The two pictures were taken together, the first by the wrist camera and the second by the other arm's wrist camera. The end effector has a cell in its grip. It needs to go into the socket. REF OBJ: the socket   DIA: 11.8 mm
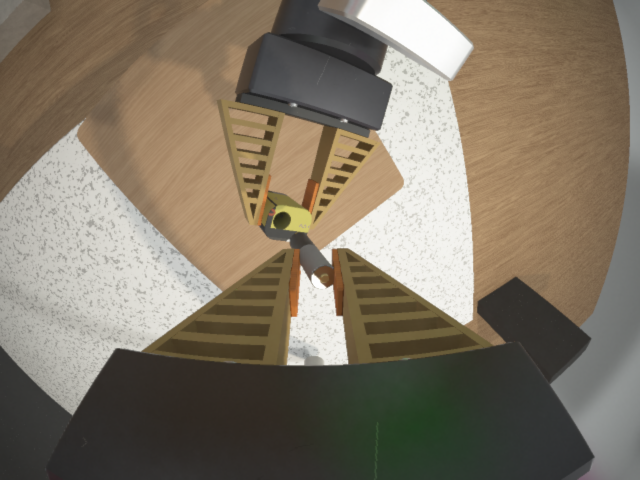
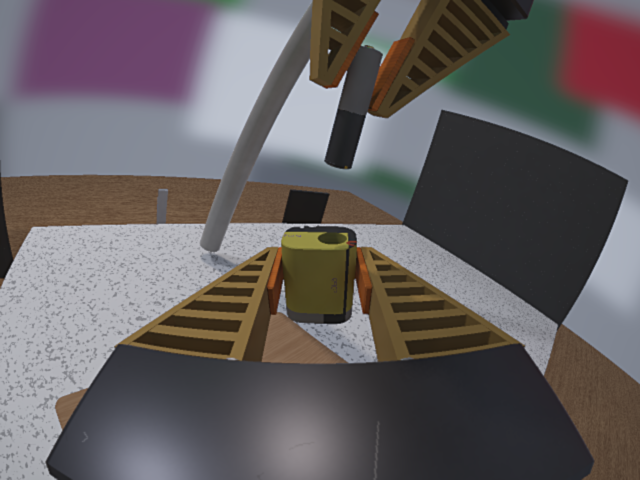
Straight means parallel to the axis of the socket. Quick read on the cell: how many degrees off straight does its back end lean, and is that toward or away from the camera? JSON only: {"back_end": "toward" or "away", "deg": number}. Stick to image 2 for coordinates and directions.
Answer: {"back_end": "toward", "deg": 4}
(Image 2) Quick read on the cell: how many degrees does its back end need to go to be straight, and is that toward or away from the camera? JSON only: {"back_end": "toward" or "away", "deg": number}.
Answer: {"back_end": "away", "deg": 4}
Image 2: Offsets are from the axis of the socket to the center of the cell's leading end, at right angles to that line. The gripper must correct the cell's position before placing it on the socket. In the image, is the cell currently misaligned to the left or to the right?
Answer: To the right
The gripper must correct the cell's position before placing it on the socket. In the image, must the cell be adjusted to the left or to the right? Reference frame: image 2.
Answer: To the left
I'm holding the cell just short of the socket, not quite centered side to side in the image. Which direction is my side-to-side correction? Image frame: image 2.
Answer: Leftward.
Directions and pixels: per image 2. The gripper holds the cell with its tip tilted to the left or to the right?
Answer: The tip is tilted to the left.
